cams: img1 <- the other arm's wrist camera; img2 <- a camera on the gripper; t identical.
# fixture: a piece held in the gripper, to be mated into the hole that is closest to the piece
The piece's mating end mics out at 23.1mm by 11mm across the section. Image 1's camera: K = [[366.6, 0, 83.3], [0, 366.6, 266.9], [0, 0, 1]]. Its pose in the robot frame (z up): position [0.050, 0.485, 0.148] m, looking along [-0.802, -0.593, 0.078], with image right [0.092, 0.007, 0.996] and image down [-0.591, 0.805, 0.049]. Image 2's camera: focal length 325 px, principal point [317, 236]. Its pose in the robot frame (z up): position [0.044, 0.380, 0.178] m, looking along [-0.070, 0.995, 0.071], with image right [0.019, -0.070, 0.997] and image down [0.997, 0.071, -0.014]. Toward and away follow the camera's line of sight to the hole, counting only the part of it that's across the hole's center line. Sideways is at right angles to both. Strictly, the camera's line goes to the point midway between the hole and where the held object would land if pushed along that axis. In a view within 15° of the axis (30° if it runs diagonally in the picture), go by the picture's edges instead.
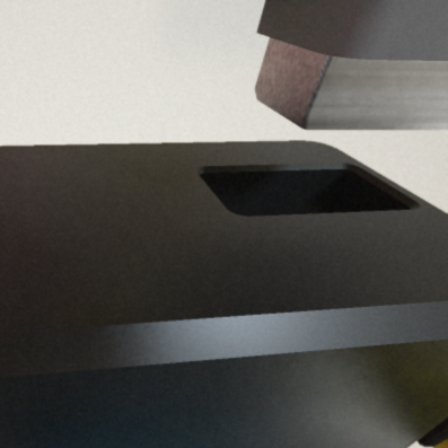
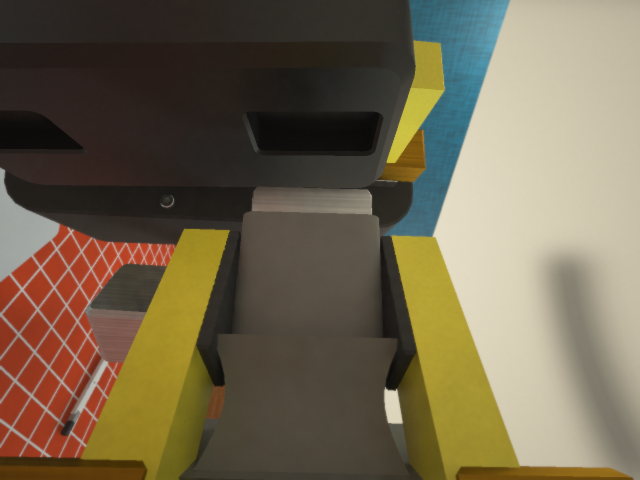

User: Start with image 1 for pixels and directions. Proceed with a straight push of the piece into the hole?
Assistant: No. Turn the piece 2.1 degrees counterclockwise, as seen from its tail end. Move the piece 0.0038 m left and 0.0044 m away from the camera. Then push it straight in.
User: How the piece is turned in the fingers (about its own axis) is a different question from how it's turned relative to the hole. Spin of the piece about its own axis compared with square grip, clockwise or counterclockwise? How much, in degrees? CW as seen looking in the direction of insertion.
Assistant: 1.1 degrees counterclockwise
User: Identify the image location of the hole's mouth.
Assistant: [300, 186]
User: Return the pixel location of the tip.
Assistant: [373, 113]
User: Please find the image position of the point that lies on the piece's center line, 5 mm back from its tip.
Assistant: [399, 61]
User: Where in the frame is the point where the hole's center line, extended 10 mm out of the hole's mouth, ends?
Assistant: [333, 112]
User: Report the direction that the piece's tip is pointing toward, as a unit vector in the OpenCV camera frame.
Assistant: [-0.03, 0.77, 0.63]
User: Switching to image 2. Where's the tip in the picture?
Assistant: [312, 199]
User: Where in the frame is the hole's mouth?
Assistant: [313, 135]
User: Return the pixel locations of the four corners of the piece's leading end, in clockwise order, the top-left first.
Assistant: [256, 186], [368, 189], [360, 210], [263, 207]
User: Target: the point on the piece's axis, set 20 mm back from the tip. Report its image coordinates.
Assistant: [309, 294]
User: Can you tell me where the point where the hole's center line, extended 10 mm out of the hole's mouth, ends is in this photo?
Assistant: [312, 179]
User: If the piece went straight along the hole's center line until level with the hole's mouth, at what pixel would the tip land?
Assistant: [313, 151]
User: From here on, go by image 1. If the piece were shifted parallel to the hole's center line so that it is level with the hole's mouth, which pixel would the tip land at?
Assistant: [325, 206]
